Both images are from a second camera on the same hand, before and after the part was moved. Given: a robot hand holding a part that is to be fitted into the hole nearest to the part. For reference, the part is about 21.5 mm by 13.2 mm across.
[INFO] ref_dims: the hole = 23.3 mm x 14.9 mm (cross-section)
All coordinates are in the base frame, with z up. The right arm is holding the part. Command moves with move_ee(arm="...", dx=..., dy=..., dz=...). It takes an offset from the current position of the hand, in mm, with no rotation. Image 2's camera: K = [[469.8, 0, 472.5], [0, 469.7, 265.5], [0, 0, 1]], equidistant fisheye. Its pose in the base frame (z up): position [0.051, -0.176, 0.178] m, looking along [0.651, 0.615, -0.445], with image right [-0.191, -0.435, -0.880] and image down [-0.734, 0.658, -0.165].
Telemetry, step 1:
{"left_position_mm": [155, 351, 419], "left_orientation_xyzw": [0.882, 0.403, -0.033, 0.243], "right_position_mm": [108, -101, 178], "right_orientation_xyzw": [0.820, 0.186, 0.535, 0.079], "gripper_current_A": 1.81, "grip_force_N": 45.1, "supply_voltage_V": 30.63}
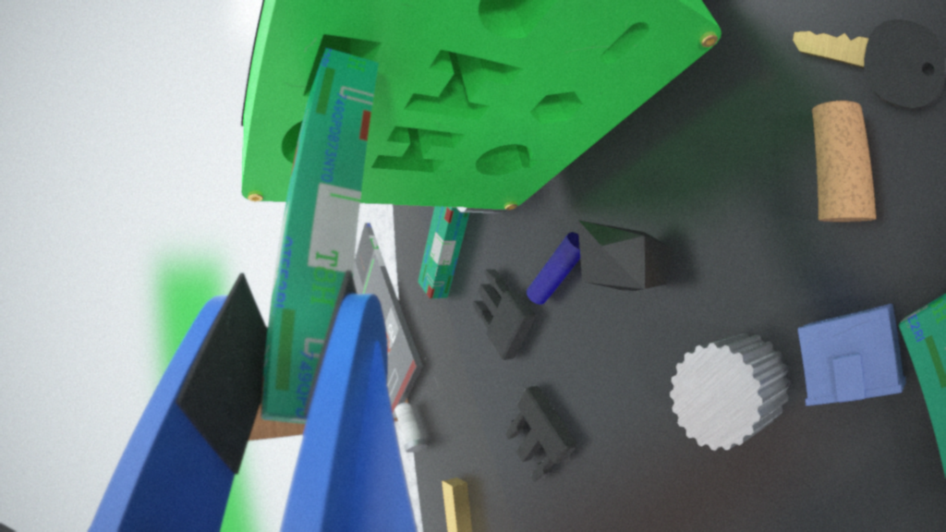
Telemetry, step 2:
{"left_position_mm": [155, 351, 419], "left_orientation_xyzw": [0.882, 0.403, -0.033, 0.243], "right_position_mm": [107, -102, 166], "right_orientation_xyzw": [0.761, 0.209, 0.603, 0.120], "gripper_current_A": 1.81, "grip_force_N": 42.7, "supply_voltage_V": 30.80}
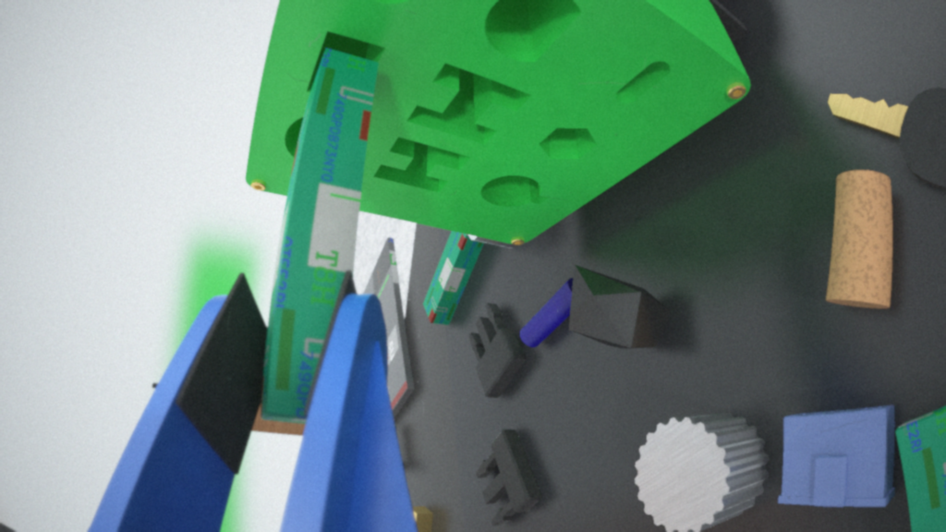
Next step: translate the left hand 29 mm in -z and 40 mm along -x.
move_ee(arm="left", dx=-40, dy=0, dz=-29)
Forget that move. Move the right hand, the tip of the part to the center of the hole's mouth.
move_ee(arm="right", dx=4, dy=-2, dz=0)
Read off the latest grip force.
42.7 N
